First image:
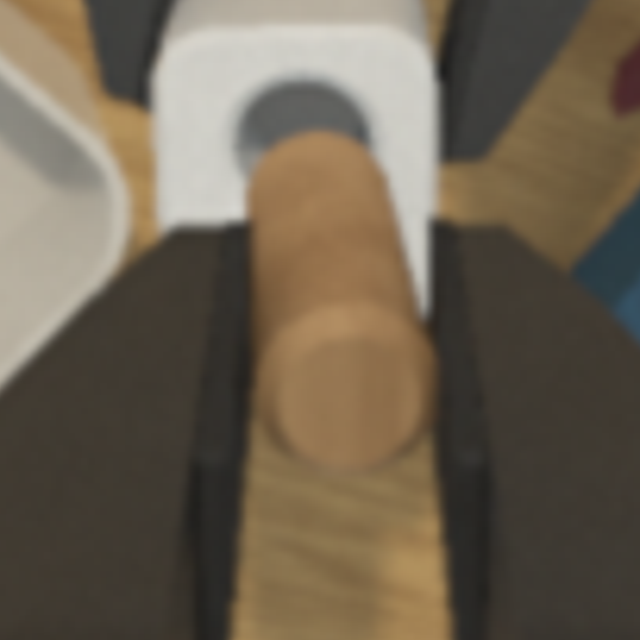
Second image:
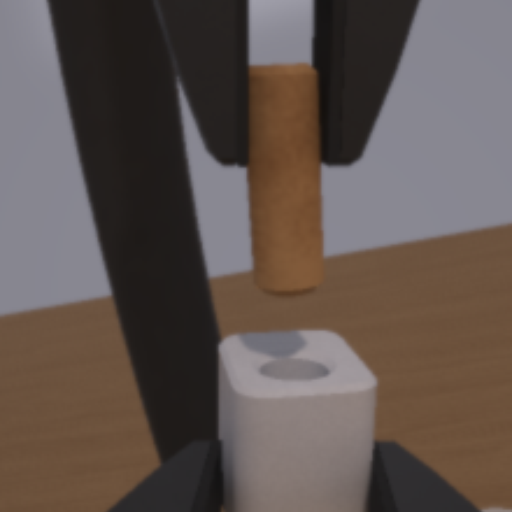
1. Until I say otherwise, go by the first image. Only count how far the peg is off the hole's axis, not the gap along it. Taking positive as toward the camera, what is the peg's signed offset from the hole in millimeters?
+1 mm
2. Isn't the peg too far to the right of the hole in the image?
Yes
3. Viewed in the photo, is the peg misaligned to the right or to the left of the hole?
Right
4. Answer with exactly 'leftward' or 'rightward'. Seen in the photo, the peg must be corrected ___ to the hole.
leftward
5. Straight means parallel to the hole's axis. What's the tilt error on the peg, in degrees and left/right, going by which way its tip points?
4° left
